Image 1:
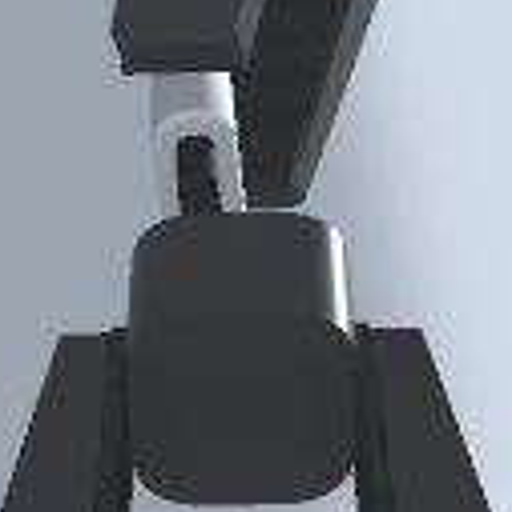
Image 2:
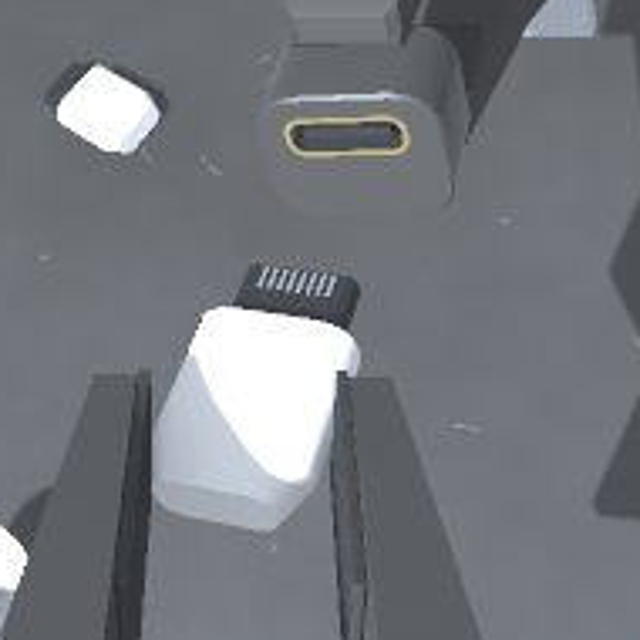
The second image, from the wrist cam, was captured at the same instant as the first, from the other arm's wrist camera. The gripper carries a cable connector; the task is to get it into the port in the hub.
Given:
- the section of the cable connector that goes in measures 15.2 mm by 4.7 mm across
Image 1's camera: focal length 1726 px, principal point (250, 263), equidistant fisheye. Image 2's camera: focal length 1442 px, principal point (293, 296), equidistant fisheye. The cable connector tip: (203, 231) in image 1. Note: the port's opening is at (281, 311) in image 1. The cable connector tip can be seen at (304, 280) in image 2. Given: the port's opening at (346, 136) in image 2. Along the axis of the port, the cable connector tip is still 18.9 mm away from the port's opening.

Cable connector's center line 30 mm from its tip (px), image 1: (195, 112)
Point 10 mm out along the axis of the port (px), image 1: (278, 252)
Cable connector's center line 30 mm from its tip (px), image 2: (229, 469)
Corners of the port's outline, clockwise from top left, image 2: (287, 124), (399, 120), (405, 149), (295, 152)
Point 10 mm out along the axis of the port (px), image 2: (331, 186)
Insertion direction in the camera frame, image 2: [0.21, -0.72, 0.66]
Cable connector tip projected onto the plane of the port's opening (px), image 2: (332, 183)
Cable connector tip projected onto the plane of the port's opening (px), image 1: (202, 338)

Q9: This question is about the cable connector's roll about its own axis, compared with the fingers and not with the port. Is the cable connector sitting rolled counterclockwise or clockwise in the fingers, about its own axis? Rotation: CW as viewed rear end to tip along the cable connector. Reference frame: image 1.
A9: Counterclockwise

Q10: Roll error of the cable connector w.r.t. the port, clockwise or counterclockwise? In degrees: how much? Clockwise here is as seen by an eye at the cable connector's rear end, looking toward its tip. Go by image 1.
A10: Clockwise, 5 degrees

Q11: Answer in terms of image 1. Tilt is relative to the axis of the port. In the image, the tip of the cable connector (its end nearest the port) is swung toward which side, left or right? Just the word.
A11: right

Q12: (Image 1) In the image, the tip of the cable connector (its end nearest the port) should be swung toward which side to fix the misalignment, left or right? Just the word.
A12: left

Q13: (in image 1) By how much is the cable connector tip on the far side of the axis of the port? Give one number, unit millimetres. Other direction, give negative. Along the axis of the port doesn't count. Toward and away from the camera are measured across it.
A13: 3.7

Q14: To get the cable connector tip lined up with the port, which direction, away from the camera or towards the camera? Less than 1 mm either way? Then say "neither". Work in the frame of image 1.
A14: Towards

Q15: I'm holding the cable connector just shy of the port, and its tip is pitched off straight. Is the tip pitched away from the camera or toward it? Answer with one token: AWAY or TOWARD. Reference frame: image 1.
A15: TOWARD

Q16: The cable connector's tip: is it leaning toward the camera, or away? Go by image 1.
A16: toward
